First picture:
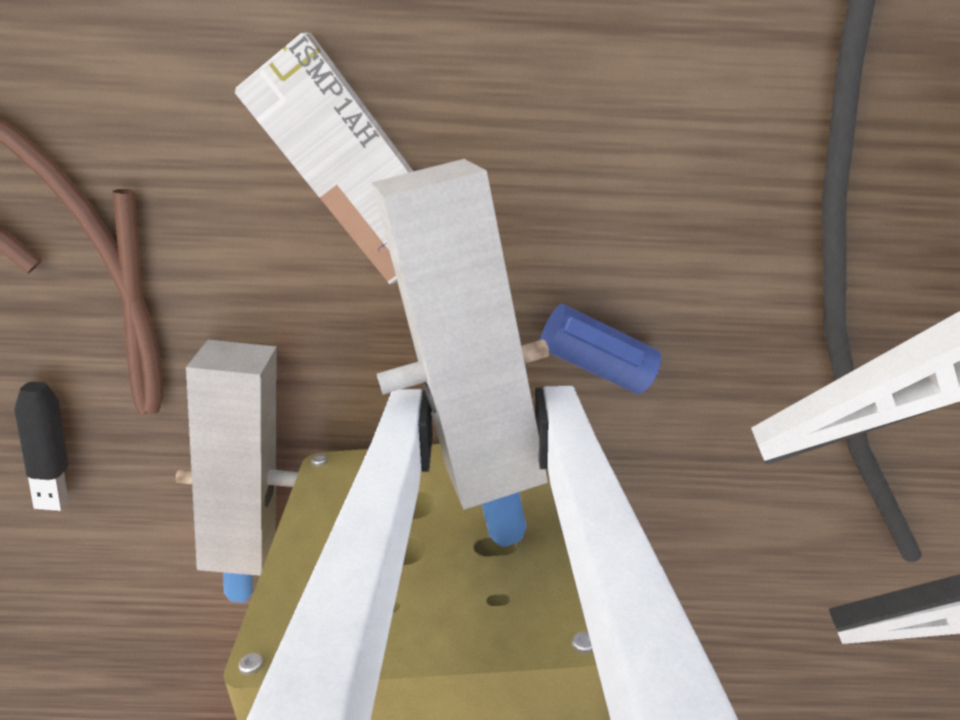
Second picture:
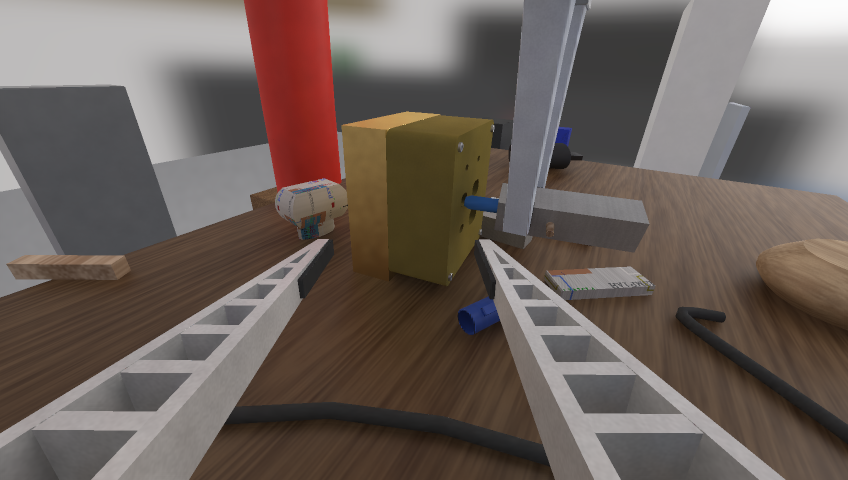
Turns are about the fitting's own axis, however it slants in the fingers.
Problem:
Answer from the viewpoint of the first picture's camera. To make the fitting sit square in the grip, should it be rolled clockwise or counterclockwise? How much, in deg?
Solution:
14° clockwise
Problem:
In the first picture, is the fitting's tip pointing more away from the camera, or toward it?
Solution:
Away
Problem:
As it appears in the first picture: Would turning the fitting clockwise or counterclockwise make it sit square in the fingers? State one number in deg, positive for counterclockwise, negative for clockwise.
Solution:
-14
